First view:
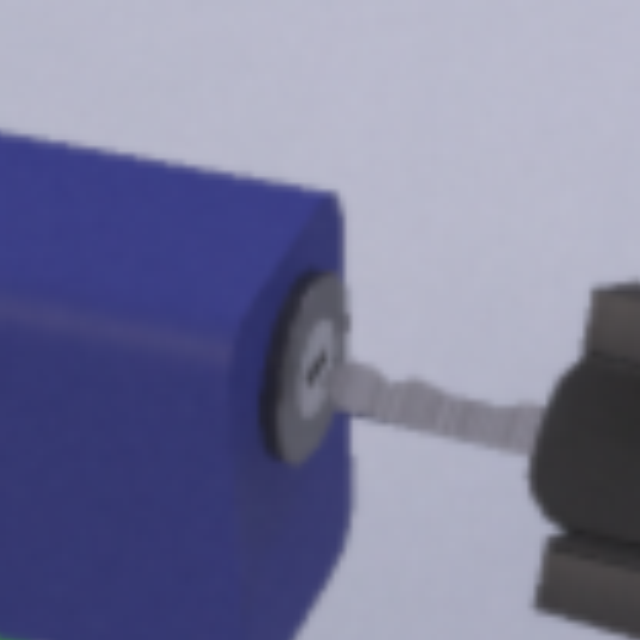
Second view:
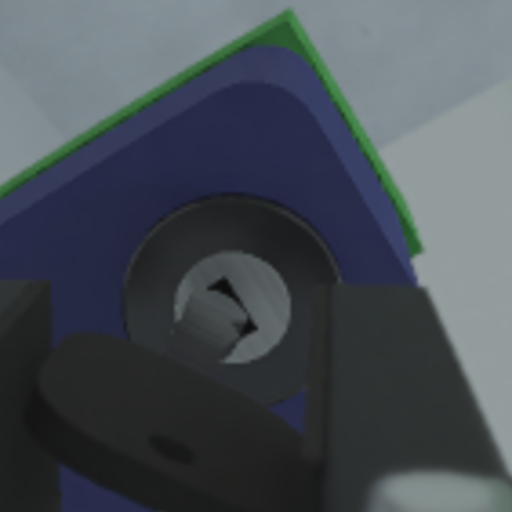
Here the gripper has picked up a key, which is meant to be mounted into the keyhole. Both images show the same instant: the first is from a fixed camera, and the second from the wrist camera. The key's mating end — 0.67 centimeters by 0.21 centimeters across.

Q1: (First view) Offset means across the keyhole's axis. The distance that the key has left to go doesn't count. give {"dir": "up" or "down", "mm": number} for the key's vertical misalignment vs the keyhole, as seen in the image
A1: {"dir": "down", "mm": 1.4}
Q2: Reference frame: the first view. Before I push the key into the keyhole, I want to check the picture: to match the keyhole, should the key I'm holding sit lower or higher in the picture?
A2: higher
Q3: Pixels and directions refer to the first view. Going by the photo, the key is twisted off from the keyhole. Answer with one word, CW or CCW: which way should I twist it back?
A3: CW
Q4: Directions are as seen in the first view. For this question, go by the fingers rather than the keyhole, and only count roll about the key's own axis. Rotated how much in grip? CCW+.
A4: -26°
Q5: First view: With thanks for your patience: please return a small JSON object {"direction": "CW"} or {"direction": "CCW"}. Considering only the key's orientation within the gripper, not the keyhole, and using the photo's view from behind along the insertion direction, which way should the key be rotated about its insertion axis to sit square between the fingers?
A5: {"direction": "CCW"}
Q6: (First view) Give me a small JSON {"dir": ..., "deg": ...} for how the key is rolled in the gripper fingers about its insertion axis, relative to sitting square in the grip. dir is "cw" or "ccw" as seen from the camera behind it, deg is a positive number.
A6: {"dir": "cw", "deg": 26}
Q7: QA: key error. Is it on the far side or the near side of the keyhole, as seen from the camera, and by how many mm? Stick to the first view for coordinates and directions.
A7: Near side, 0.9 mm
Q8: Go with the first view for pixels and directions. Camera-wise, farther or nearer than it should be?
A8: Nearer
